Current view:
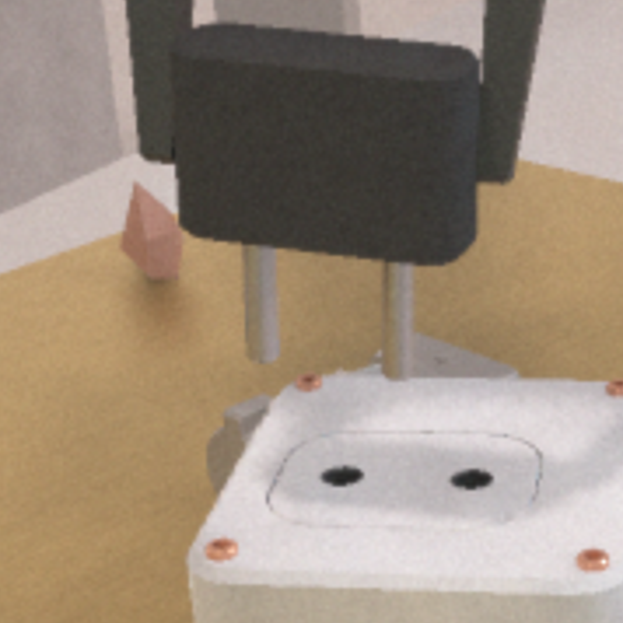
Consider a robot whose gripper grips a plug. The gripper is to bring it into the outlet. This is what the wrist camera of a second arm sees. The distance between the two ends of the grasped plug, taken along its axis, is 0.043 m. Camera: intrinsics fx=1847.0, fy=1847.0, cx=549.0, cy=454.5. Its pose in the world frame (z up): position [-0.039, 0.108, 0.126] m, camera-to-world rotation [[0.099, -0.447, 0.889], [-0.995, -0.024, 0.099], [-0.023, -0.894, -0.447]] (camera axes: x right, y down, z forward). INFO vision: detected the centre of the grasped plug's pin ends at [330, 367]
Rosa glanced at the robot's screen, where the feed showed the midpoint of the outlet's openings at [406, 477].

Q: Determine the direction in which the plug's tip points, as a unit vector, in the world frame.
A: [0.00, 0.06, -1.00]
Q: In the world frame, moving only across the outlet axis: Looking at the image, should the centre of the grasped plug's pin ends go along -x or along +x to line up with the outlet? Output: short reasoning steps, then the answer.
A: Move right ≈ 9.4 mm, along [0.22, -0.98, 0.00]
Move to the far side ≈ 11.3 mm, along [0.98, 0.22, 0.00]
x: 9.4 × 0.22 + 11.3 × 0.98 = 13.1 mm
Answer: +x
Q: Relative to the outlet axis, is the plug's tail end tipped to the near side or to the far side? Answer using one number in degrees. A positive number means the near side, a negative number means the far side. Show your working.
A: Tip at [330, 367]
30 mm back along its center line: [325, 149]
If it were straight, that would be at [312, 148]
The difference has a component of 0.8 px to the near side
At about 2.34 px/mm, that's 0.8 / 2.34 = 0.3 mm
Its tail end leans asin(0.3 / 30) = 1° that way, so its tip points to the far side
Answer: 1
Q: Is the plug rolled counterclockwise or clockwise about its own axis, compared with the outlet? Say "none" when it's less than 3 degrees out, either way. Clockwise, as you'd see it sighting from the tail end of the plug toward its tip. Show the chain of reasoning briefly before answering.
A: Across its tip, its midline runs from [248, 356] to [413, 378]
Matched to the outlet, that would run from [244, 360] to [416, 373]
So it's rolled about 8° clockwise
Answer: Clockwise
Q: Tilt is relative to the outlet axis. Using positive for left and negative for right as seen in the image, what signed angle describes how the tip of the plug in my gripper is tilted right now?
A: 3°
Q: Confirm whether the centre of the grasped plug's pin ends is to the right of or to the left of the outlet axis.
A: Left
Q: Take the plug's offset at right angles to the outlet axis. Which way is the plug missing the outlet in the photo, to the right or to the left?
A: It's missing it to the left.
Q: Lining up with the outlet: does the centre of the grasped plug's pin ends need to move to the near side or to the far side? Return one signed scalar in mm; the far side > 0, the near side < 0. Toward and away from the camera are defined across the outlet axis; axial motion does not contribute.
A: 11.3
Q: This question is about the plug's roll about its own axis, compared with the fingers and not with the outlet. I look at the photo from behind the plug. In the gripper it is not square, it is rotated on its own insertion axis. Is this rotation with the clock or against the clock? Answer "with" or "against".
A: with
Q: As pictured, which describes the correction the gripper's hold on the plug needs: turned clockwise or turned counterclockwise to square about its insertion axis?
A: It needs to be turned counterclockwise.
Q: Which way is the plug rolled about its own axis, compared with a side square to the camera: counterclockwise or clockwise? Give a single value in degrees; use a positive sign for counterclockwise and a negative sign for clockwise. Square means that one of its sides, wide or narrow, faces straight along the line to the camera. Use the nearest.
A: -20
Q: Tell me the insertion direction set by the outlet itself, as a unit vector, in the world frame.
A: [0.00, 0.00, -1.00]
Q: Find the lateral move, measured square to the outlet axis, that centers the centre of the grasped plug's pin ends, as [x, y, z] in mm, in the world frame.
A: [13.1, -6.7, 0.0]
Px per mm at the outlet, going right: 6.9
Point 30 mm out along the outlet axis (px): [394, 283]
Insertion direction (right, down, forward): [0.02, 0.89, 0.45]
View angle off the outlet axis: 63 degrees
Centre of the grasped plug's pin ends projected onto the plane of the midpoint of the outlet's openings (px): [343, 519]
